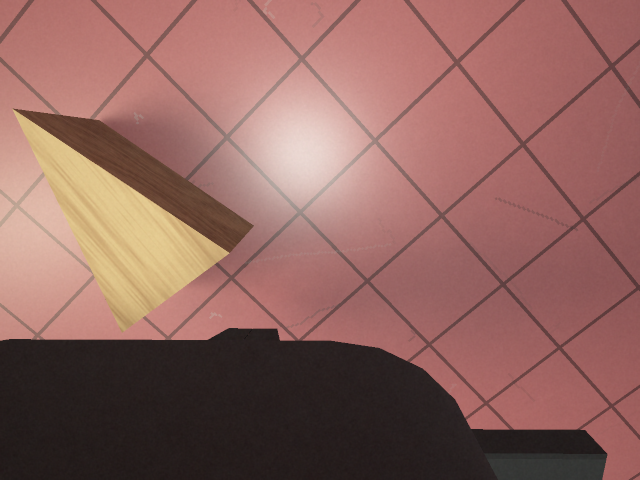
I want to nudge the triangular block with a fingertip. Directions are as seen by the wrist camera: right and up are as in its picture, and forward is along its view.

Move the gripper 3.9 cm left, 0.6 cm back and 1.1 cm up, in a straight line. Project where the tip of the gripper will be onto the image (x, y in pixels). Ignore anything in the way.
(101, 303)

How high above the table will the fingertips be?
1.9 cm

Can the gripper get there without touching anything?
No

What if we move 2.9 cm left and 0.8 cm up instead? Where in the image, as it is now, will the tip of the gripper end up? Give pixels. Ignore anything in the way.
(147, 310)

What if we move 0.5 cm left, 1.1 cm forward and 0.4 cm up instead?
(245, 315)
